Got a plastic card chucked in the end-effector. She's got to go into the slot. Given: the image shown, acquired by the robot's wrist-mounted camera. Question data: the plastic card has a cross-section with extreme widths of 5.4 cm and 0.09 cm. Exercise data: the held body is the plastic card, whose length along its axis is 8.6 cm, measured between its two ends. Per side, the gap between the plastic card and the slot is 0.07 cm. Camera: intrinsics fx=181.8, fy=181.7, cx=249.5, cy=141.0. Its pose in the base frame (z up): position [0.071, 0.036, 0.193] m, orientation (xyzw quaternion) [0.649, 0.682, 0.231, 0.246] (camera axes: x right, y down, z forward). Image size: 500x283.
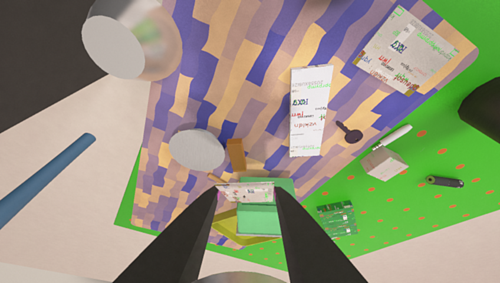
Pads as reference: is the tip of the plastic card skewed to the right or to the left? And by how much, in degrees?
6° right
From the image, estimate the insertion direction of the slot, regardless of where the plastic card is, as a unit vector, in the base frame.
[1.00, 0.03, 0.00]
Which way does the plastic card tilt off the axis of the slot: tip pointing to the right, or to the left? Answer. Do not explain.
Right
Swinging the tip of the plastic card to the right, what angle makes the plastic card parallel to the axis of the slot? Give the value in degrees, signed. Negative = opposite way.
-4
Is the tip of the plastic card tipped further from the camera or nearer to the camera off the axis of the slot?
Further
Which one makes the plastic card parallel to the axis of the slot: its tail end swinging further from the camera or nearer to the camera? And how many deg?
22° further
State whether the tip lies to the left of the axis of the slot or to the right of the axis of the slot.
Left
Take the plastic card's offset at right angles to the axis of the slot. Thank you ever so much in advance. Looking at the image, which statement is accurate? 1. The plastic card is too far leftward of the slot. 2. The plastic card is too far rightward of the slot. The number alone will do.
1
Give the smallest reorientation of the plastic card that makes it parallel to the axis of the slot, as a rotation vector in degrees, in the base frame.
[1, -22, -5]
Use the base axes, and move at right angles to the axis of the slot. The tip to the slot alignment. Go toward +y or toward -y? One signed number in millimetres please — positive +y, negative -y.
13.9
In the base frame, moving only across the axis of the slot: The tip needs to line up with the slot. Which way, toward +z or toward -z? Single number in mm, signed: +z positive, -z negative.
-5.4
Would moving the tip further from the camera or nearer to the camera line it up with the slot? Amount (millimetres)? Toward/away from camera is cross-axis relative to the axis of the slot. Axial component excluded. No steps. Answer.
6.0 mm further
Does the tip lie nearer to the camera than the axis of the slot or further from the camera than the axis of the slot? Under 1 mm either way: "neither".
Nearer
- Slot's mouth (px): (261, 204)
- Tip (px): (251, 201)
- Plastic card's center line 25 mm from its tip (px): (249, 197)
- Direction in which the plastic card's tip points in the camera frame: [0.09, 0.49, 0.87]
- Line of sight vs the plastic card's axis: 12°
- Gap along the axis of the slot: 14.2 mm
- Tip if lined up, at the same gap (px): (262, 198)
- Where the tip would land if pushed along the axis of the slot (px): (251, 207)
